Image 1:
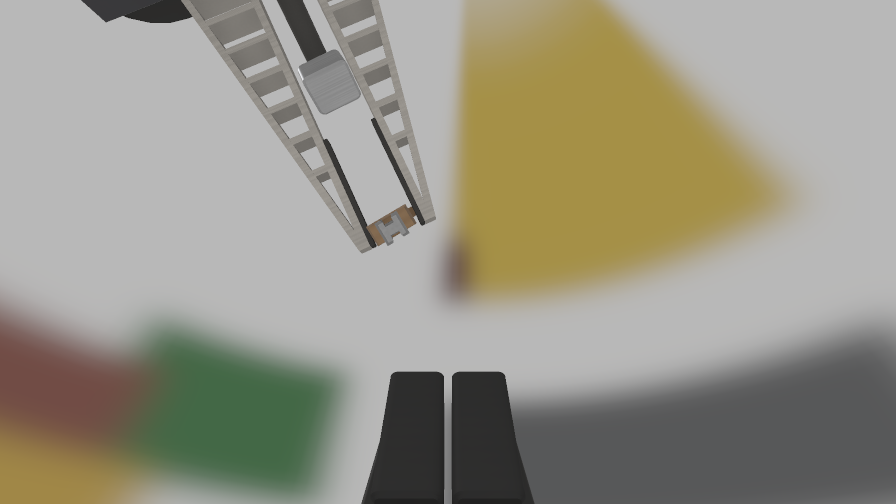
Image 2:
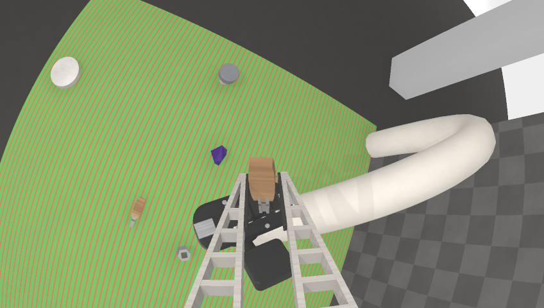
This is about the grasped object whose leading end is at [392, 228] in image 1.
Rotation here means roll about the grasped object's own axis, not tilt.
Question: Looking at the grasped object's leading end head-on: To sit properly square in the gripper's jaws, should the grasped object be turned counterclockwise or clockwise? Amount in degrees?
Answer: Clockwise, 6°
